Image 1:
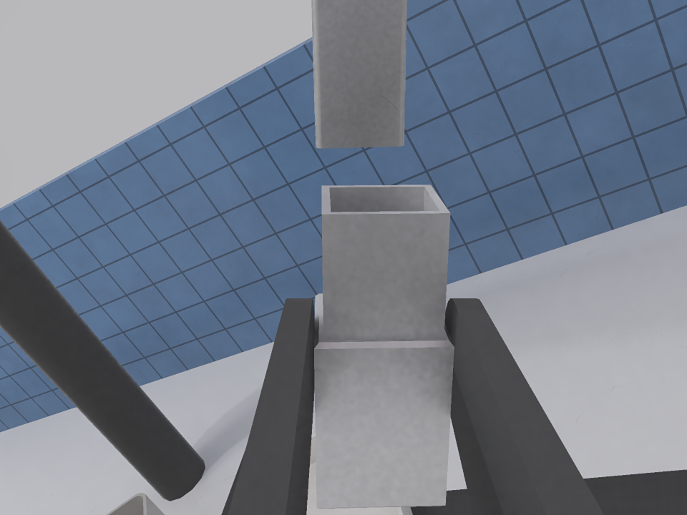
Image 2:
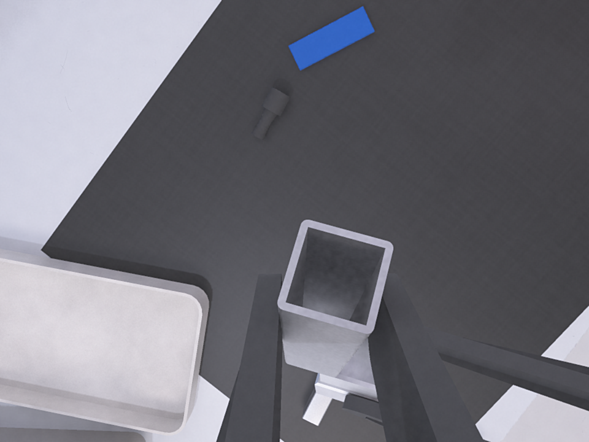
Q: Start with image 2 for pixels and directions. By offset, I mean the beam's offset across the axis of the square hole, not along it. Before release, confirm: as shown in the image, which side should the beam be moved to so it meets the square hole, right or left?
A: Right
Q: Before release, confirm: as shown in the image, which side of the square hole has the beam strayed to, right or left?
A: Left
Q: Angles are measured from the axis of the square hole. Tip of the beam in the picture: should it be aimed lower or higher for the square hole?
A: lower
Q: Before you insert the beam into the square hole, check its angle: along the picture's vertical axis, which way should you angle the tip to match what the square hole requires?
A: Down
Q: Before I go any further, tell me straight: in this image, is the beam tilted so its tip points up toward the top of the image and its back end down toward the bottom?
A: Yes
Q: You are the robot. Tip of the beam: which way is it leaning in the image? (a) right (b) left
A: b
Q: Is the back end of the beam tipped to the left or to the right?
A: right
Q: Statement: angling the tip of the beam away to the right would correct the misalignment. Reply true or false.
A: true
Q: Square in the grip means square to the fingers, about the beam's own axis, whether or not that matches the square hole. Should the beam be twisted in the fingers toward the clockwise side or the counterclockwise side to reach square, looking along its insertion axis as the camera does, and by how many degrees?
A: the counterclockwise side, 16 degrees
